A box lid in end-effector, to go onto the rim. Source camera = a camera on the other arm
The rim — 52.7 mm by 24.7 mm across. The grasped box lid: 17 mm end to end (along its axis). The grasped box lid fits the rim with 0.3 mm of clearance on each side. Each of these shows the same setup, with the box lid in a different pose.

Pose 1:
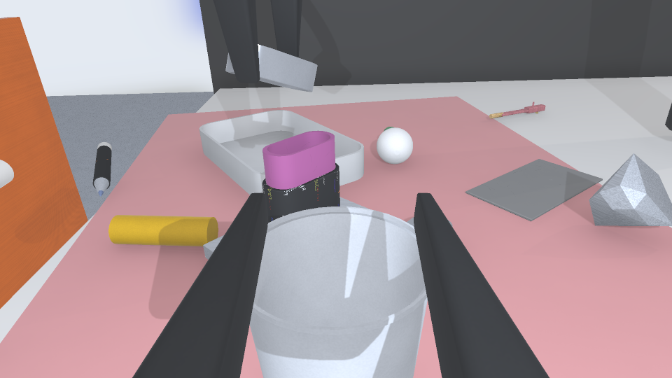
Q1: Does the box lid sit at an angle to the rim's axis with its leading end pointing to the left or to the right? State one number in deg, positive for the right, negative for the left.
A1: -15.2

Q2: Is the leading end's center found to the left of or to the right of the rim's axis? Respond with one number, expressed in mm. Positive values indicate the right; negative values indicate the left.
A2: -14.5

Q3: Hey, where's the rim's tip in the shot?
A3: (299, 142)

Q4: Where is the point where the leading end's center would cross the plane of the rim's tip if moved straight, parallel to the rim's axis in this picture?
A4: (277, 143)

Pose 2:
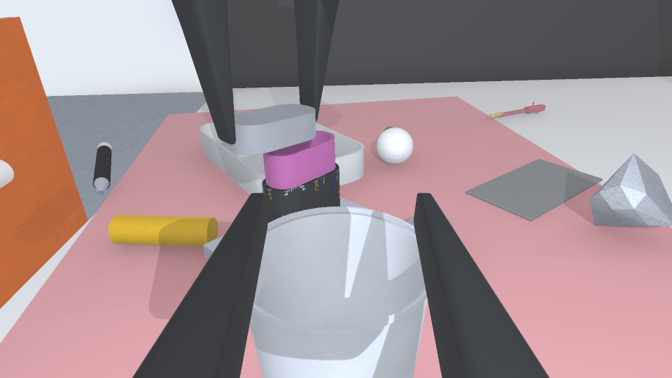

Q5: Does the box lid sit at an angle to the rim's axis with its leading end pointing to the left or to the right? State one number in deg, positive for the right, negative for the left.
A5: -2.5

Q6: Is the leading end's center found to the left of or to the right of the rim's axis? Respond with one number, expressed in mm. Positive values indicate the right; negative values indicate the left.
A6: -16.2

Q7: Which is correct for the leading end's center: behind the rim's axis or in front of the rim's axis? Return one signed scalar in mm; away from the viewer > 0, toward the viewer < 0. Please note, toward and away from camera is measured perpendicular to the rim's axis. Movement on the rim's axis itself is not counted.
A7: -14.2

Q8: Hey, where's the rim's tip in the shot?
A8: (299, 142)

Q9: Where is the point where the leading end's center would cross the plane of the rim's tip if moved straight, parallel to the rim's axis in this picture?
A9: (274, 152)

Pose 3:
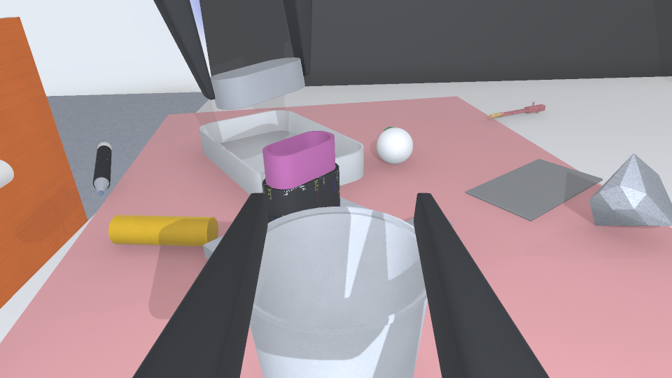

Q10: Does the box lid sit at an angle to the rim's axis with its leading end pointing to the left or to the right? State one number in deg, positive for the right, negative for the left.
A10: 6.7

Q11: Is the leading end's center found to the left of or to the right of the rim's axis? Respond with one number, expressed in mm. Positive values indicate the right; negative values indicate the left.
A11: -20.5

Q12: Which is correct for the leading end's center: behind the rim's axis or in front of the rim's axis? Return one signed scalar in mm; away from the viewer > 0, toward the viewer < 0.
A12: -1.8

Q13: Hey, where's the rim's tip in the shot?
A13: (299, 142)

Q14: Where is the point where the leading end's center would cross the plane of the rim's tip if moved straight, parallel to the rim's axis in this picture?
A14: (267, 145)
